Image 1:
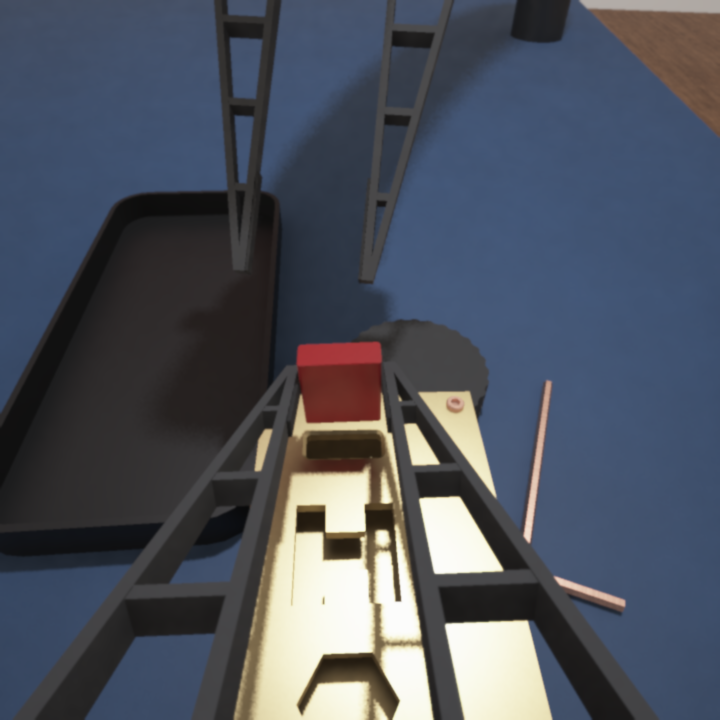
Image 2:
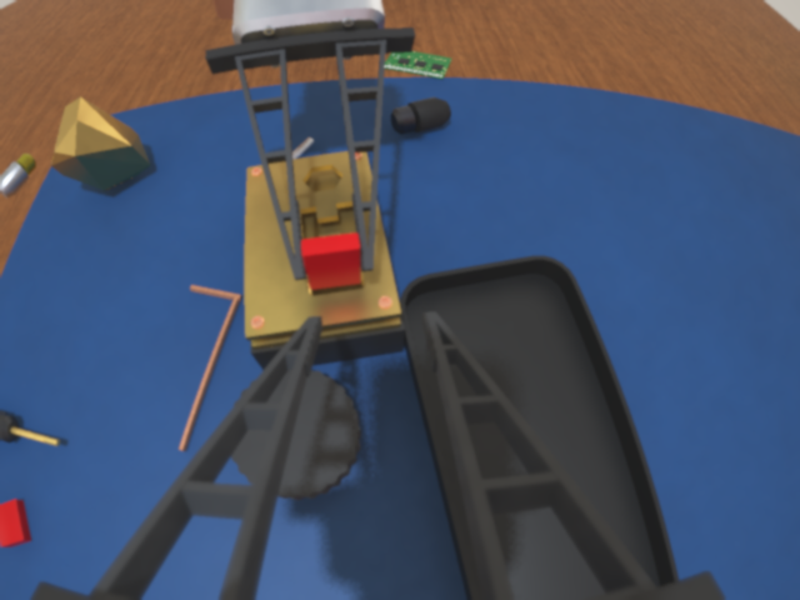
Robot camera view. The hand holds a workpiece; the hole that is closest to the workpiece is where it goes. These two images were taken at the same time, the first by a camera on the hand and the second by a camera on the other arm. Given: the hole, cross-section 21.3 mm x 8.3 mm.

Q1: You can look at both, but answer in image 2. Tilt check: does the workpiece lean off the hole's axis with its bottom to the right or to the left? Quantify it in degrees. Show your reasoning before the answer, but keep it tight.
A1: Bottom at (334, 278)
20 mm back along its center line: (330, 248)
If it were straight, that would be at (328, 249)
The difference has a component of 2.1 px to the right
At about 2.82 px/mm, that's 2.1 / 2.82 = 0.7 mm
Its tail end leans asin(0.7 / 20) = 2° that way, so its bottom points to the left
Answer: left, 2°

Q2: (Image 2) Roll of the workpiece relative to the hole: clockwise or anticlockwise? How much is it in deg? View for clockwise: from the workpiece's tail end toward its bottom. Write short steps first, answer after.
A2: Across its bottom, its midline runs from (308, 282) to (360, 275)
Matched to the hole, that would run from (308, 282) to (360, 275)
So it's rolled about 0°
Answer: 0°

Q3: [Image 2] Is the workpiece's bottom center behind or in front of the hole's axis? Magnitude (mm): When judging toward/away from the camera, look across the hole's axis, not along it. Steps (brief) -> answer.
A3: Image 2: bottom at (334, 278), hole at (335, 282)
Image 1: bottom at (343, 412), hole at (343, 444)
Let g be the gap along the axis, d the offset away from image 2's camera, and s the offset to the right in image 2
s ≈ -0.2 mm
In image 2 it looks 1.4 mm out along the axis: 0.53 g + 0.85 d = 1.4
In image 1 it looks 8.7 mm out along the axis: 0.59 g - 0.81 d - 0.05 s = 8.7
Solving: g = 9.2 mm, d = -4.1 mm
Answer: in front, 4.1 mm
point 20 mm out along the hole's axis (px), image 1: (343, 397)
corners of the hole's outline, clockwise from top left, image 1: (306, 433), (380, 431), (382, 455), (305, 457)
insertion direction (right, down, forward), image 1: [-0.01, 0.71, 0.70]
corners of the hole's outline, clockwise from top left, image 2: (309, 277), (359, 270), (362, 286), (311, 294)
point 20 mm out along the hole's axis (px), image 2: (330, 254)
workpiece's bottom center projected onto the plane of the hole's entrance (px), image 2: (337, 290)
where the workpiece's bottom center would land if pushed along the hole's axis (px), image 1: (343, 432)

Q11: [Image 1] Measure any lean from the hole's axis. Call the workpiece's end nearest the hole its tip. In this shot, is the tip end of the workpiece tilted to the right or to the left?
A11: It's tilted to the right.

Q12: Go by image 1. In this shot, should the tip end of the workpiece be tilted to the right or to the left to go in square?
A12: It should be tilted to the left.
